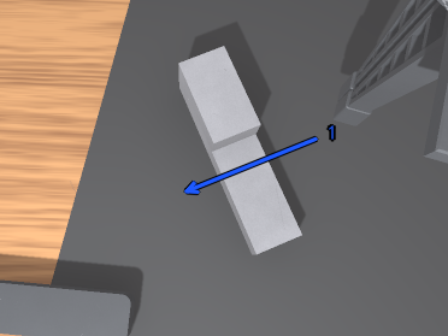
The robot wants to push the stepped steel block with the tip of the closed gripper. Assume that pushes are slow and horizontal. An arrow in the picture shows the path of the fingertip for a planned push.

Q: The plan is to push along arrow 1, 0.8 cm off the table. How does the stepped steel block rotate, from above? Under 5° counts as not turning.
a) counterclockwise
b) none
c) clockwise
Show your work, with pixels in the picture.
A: The push goes from (315, 139) to (186, 191).
In the picture, it goes mostly left.
The center of mass is at (230, 138).
The push's line passes below the center of mass.
Pushing left, below the center of mass, turns it clockwise.
Answer: c
